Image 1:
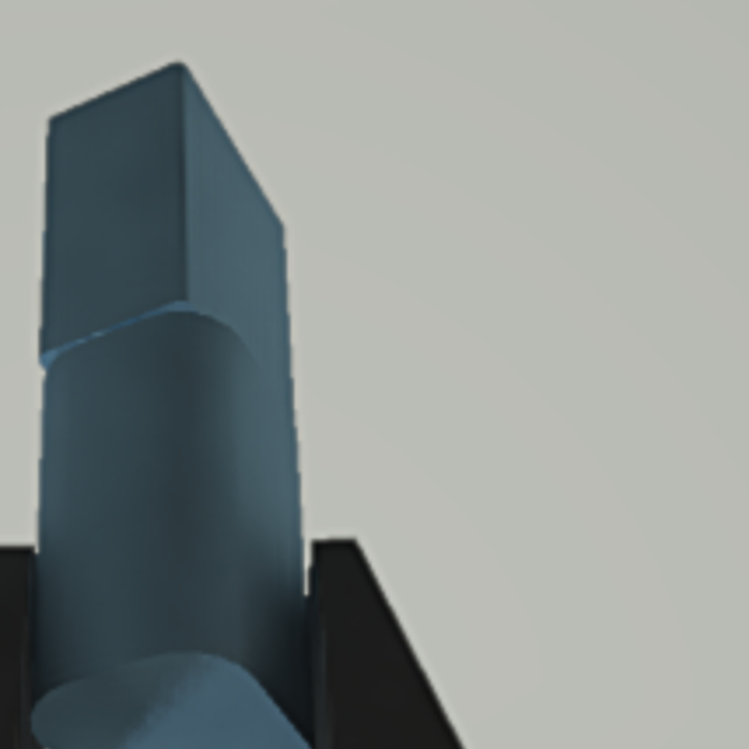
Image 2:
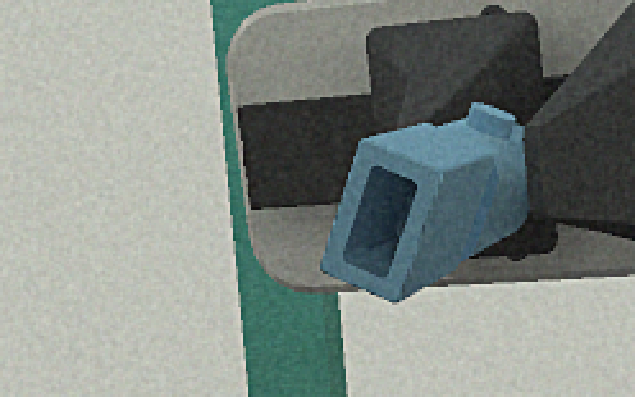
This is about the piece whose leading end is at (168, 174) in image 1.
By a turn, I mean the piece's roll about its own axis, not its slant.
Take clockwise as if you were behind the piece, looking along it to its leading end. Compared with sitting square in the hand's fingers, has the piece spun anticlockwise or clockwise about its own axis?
Anticlockwise
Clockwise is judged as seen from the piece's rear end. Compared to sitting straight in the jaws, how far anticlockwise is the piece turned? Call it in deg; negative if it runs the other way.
26
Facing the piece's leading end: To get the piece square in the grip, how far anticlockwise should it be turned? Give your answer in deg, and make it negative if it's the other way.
26
